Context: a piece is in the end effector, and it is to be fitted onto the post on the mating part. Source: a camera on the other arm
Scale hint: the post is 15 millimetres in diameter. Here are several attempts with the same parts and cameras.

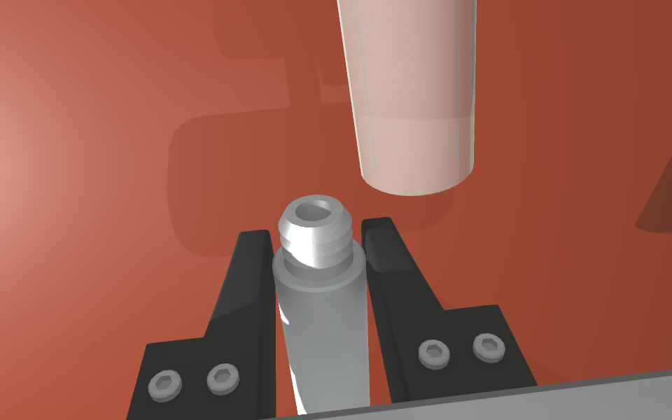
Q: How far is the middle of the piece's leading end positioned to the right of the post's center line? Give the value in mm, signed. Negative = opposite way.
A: 19.9

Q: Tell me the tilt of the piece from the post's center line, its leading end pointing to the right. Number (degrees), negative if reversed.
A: 5
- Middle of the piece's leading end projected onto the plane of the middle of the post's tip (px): (414, 204)

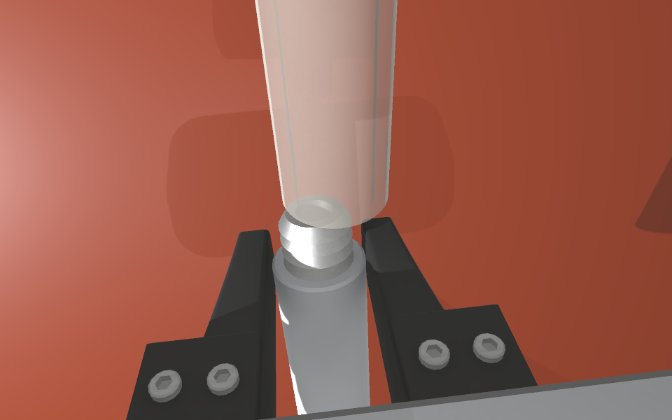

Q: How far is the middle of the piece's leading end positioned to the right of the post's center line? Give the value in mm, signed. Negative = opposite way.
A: 4.4

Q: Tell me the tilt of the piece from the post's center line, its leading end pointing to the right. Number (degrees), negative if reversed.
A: -1
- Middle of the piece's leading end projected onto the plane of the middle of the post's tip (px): (335, 207)

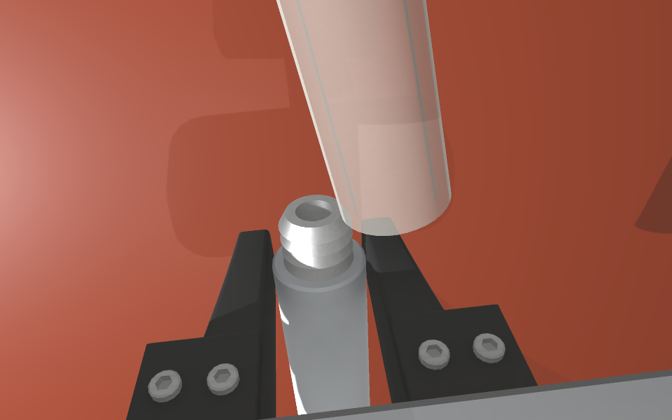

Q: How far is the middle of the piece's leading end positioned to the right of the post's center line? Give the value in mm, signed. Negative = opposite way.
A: 15.6

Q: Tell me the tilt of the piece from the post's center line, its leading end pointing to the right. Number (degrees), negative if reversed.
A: 11
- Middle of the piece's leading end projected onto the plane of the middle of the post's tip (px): (394, 217)

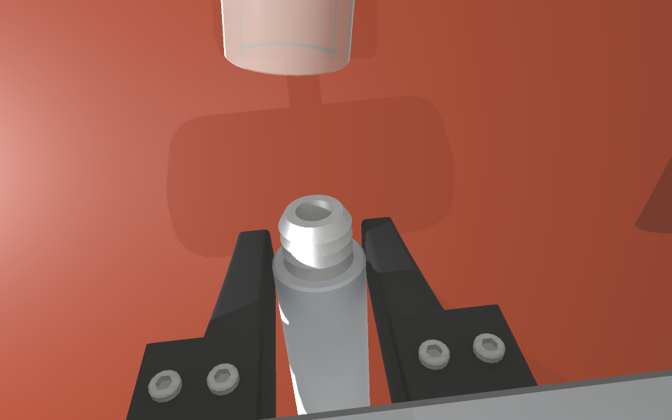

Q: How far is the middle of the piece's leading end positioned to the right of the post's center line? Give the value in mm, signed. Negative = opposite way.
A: -1.7

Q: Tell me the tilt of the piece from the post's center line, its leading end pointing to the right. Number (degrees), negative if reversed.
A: -7
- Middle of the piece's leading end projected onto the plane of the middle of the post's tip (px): (304, 204)

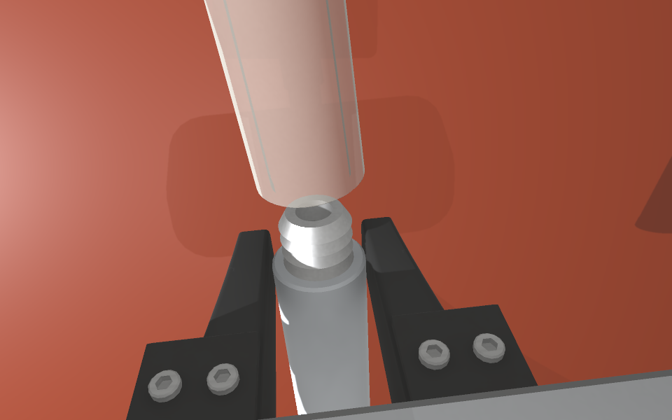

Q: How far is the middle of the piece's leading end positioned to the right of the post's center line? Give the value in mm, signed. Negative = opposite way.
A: 0.0

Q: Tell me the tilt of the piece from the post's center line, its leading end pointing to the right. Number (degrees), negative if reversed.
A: 4
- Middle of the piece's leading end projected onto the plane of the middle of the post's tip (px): (313, 209)

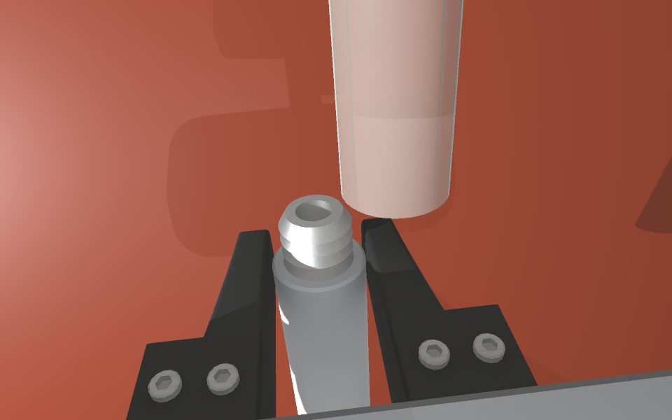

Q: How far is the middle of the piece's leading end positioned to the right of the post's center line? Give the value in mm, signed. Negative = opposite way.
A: 16.0

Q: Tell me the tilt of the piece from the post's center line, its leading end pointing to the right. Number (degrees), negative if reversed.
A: 0
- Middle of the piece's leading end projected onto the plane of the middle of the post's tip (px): (394, 205)

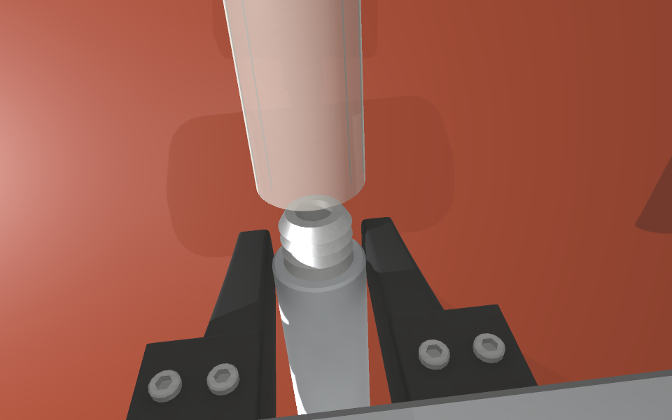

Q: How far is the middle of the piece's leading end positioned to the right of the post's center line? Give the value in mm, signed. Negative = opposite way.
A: 0.0

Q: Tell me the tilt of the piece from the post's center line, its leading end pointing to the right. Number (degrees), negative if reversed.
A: 0
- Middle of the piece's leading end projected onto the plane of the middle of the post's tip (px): (313, 210)
